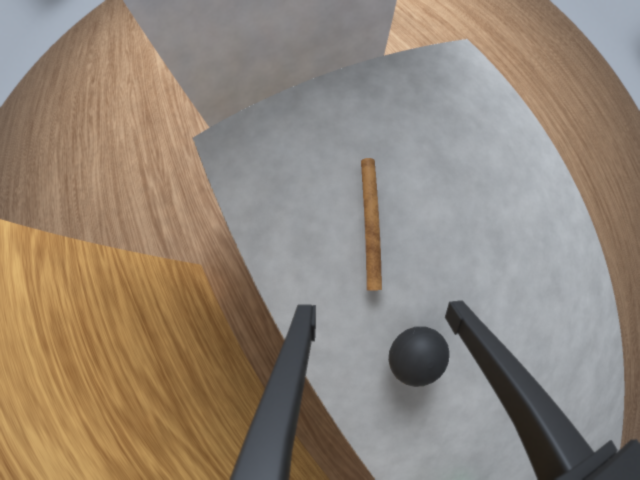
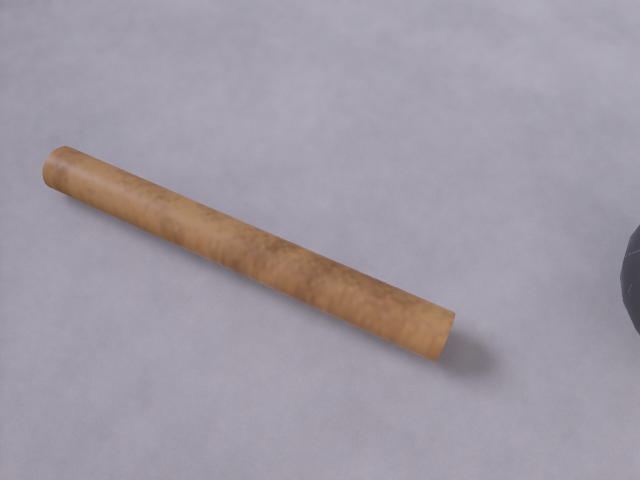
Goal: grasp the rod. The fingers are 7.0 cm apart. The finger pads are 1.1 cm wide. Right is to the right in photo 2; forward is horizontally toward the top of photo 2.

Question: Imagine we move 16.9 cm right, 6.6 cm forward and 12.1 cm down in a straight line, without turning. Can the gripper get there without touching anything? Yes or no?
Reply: Yes
